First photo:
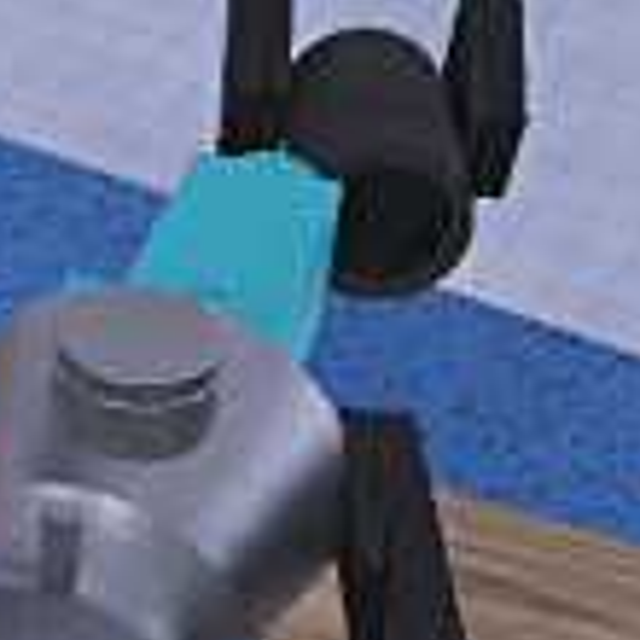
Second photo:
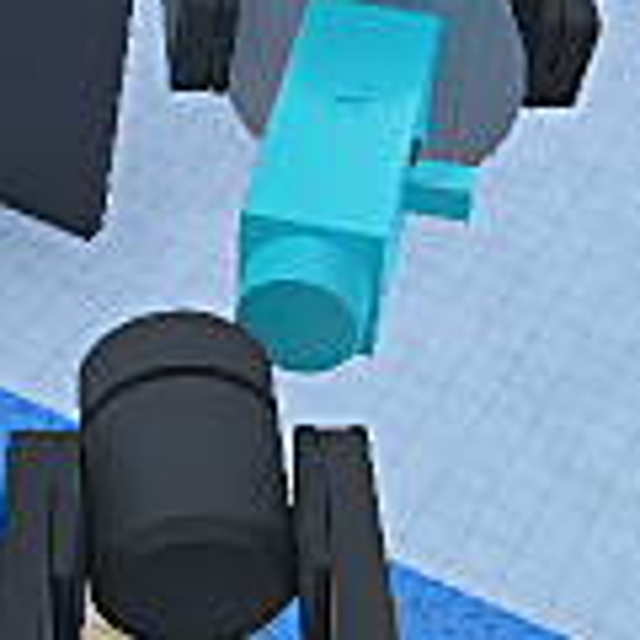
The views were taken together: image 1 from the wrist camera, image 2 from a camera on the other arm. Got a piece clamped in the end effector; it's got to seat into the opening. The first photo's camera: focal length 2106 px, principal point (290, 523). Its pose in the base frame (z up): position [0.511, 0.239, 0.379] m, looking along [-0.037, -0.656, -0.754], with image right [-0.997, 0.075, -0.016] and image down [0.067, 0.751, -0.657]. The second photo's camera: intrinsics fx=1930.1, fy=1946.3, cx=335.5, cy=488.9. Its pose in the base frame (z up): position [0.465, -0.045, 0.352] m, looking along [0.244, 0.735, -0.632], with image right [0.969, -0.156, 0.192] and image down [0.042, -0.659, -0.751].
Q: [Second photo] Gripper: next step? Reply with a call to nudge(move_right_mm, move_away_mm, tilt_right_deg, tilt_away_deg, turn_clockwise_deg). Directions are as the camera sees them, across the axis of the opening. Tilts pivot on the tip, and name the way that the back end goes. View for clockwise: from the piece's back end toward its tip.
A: nudge(-11.3, 1.8, -17, -3, 0)
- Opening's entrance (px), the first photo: (384, 225)
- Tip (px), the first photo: (274, 206)
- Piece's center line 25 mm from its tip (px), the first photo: (201, 360)
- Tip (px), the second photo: (296, 327)
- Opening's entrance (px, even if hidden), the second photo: (175, 381)
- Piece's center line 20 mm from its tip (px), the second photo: (336, 185)
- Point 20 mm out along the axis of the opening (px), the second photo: (159, 228)
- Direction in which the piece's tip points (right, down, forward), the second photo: [-0.18, 0.73, -0.66]
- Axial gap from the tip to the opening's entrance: 2.8 mm
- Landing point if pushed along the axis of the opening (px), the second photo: (300, 350)
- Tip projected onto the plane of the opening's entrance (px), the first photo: (272, 189)
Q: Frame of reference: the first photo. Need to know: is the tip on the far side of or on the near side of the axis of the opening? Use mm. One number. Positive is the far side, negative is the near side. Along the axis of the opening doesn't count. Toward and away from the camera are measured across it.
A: -5.9
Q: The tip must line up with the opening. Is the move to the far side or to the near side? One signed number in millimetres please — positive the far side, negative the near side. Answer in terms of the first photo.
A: 5.9
